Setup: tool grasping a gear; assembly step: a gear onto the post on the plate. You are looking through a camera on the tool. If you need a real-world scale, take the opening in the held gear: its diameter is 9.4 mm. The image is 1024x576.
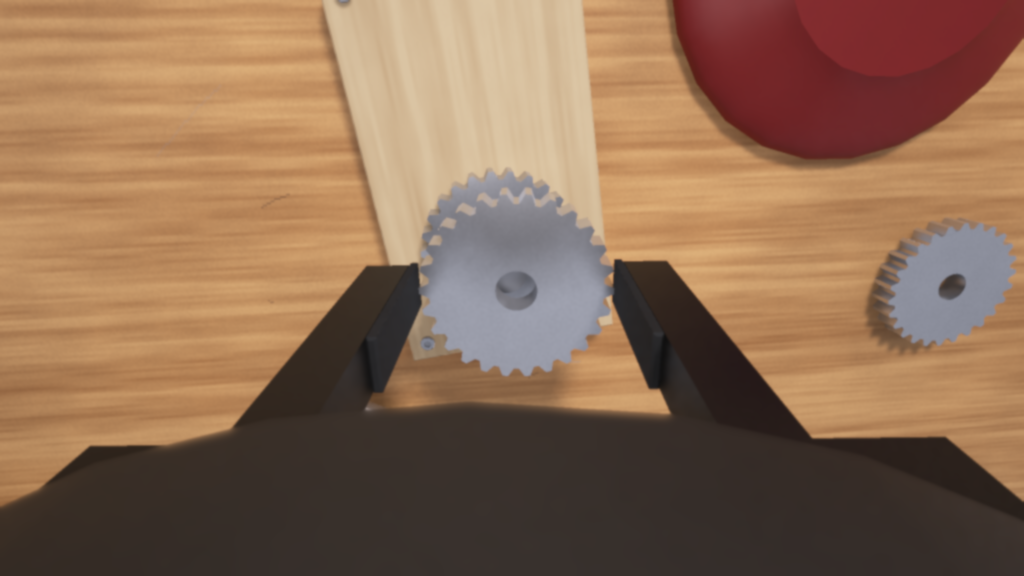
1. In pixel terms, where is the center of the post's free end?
[507, 275]
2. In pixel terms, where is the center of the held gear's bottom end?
[516, 279]
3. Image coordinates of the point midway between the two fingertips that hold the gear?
[516, 281]
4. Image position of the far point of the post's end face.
[511, 292]
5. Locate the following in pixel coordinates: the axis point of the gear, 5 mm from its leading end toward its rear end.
[516, 287]
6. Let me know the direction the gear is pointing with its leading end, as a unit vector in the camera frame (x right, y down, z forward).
[0.01, -0.36, 0.93]
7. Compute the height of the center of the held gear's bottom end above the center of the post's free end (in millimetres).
2.4 mm
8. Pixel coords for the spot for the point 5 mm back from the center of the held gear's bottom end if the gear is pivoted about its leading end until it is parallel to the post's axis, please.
[518, 287]
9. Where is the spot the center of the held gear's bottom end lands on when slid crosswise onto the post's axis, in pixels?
[508, 278]
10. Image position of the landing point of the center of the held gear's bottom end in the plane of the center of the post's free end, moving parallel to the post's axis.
[515, 275]
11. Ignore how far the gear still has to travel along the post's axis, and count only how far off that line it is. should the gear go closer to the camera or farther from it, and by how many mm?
closer to the camera, 0.7 mm
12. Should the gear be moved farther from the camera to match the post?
No
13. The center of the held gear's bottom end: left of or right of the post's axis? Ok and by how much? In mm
Right, 1.9 mm
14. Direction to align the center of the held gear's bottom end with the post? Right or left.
Left
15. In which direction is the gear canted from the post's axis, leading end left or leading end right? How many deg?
Right, 6°
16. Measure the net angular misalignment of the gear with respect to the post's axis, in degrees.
6°
